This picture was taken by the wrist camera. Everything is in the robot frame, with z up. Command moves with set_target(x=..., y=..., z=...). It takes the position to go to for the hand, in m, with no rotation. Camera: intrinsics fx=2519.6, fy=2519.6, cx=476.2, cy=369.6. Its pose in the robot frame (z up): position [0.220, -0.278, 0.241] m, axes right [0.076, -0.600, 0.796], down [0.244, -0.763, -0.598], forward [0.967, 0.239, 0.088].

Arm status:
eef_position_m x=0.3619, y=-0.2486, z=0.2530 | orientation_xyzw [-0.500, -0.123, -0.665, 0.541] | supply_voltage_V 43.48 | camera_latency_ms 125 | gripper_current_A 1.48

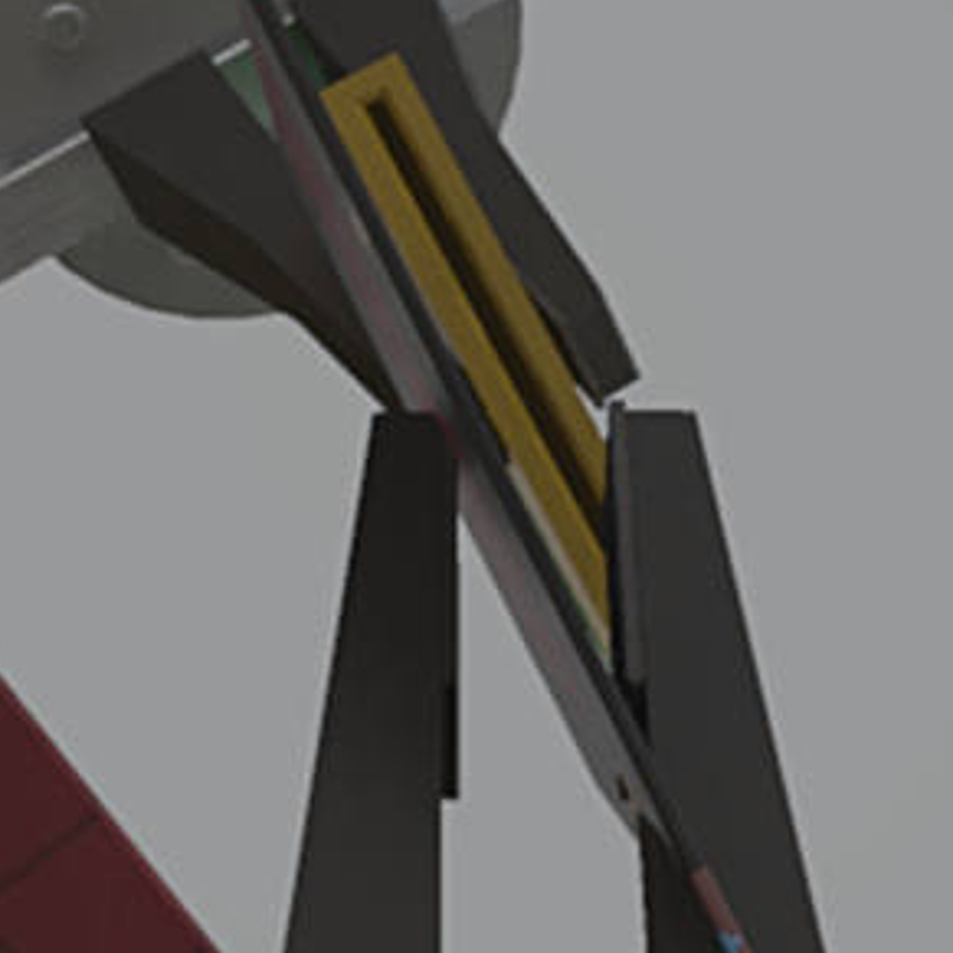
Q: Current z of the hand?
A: 0.2530
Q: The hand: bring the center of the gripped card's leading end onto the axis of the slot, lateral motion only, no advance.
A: set_target(x=0.3613, y=-0.2481, z=0.2623)
